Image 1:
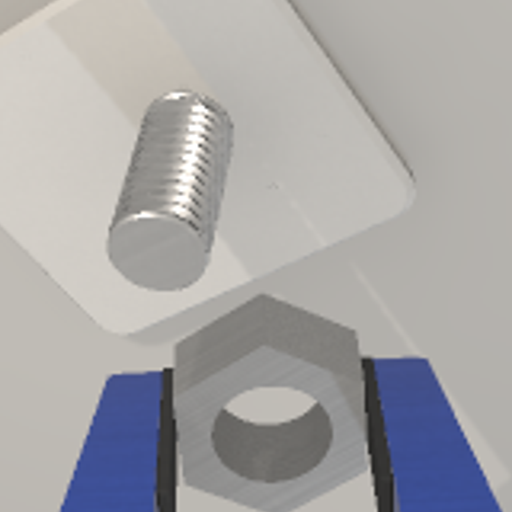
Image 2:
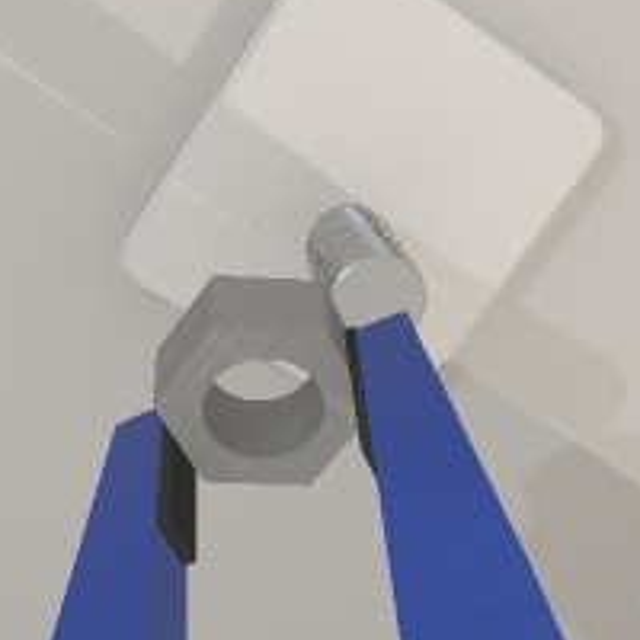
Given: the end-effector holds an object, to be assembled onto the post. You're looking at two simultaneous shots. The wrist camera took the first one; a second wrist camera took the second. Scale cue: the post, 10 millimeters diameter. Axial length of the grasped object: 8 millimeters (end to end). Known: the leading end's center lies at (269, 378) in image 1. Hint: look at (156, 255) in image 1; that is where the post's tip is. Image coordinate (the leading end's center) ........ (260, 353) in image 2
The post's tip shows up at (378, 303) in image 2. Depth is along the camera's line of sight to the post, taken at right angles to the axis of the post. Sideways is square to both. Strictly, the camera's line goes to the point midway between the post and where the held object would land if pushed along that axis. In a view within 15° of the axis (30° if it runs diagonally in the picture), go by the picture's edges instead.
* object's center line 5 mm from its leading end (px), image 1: (270, 411)
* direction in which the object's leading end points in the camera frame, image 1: [-0.05, -0.60, 0.80]
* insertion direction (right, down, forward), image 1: [0.10, -0.73, 0.67]
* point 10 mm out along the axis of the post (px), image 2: (397, 337)
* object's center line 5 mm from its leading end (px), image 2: (262, 386)
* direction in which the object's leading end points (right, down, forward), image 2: [-0.05, -0.60, 0.80]
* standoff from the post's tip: 11.1 mm
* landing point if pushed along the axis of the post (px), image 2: (250, 314)
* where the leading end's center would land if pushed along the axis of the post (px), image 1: (281, 296)

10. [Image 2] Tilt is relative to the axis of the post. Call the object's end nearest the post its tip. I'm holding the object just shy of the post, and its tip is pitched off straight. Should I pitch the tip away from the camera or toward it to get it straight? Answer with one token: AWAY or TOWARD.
AWAY

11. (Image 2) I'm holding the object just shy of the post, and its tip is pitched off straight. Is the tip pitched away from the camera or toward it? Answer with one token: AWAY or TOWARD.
TOWARD

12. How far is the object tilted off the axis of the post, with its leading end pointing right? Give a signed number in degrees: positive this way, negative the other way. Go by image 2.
8

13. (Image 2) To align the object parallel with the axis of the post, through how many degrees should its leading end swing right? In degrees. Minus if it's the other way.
-8

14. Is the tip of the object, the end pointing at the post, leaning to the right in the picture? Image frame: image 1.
No

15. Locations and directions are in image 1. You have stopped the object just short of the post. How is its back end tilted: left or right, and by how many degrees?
Right, 6°
